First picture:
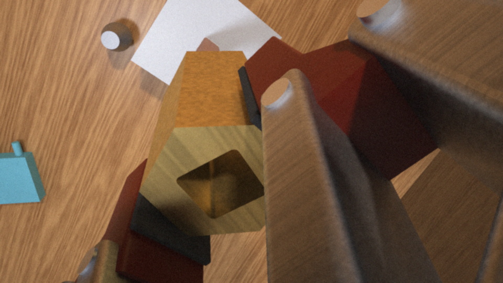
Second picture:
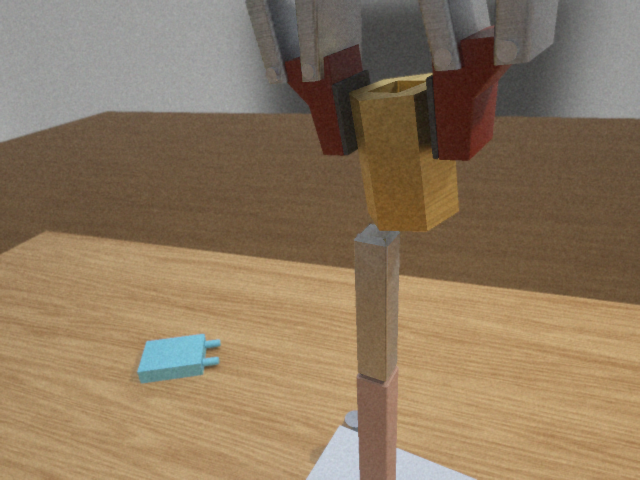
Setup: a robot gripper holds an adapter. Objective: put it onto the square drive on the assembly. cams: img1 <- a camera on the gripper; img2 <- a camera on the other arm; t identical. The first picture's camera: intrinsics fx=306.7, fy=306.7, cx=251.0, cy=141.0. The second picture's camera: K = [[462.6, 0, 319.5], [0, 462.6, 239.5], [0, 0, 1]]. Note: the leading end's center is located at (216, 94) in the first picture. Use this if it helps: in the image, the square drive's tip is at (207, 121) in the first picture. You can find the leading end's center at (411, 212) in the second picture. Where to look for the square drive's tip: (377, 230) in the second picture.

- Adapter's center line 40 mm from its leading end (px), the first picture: (222, 180)
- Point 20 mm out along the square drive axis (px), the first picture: (208, 147)
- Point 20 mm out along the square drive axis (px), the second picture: (376, 175)
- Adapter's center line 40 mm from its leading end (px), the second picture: (397, 92)
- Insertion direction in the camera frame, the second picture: [0.06, 0.89, 0.45]
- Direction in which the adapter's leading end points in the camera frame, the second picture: [0.20, 0.87, 0.46]
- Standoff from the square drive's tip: 7 mm
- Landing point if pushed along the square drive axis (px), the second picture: (411, 230)
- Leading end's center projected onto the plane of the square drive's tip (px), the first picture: (215, 88)

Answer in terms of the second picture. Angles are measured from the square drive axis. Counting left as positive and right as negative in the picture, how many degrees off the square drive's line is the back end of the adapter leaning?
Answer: 7.7°

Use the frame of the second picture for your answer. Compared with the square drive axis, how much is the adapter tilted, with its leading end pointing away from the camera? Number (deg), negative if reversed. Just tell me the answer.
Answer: 2.3

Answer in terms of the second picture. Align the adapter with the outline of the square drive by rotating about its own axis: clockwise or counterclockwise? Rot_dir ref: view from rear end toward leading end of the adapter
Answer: Counterclockwise

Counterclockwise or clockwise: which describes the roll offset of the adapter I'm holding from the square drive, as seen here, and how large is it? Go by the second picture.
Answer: Clockwise, 23.1°.

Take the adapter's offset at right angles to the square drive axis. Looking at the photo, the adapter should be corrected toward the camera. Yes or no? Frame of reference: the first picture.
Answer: No

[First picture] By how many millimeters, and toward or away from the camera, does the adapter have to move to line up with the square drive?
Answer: 11 mm away from the camera.
